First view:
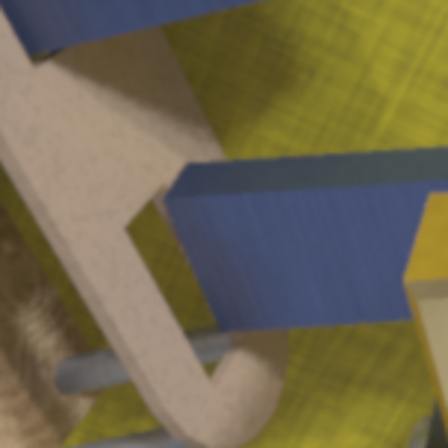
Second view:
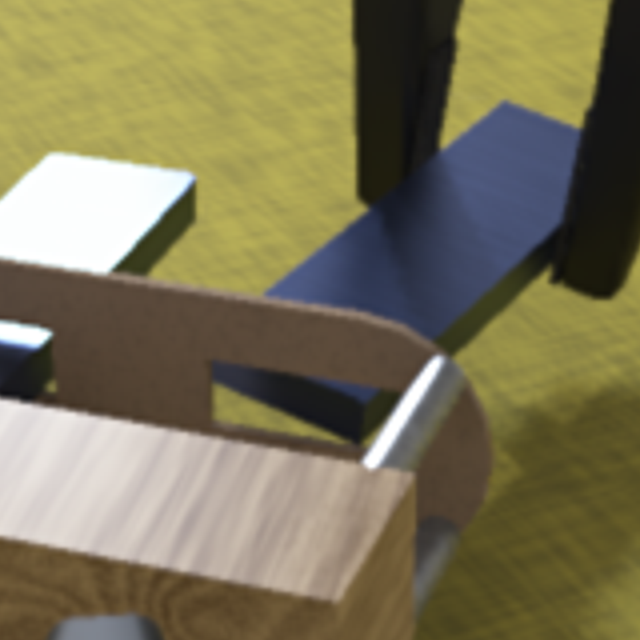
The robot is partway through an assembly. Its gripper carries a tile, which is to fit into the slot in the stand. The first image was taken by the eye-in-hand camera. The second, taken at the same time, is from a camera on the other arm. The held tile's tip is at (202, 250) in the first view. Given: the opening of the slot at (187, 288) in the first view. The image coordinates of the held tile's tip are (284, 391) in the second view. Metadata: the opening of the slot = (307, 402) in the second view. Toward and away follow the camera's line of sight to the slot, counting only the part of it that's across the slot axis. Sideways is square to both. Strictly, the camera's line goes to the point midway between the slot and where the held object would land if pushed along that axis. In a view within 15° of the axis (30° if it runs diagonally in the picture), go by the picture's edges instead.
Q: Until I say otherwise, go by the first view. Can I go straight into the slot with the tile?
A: No. Tilt the tile's rear end 9° up in the image and 4° towards the camera, pivoting on its tip. Twist it 9° clockwise, as seen from its rear end. Shift the tile 3.9 mm down in the image and 1.0 mm away from the camera. Then guide it straight in.
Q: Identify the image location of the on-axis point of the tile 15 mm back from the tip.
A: (336, 241)
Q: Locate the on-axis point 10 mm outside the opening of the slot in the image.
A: (271, 269)
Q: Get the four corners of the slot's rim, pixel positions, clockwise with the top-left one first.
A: (160, 187), (243, 341), (214, 389), (123, 227)
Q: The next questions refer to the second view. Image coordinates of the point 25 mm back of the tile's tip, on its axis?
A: (390, 298)
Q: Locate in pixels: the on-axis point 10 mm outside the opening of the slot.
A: (337, 360)
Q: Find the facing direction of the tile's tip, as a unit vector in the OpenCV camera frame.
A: [-0.50, 0.49, -0.71]
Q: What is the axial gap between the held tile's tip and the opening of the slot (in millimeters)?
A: 3.1
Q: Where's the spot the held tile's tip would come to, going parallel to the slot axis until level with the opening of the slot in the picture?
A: (274, 404)
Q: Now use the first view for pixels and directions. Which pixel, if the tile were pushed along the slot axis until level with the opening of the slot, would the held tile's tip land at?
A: (176, 256)
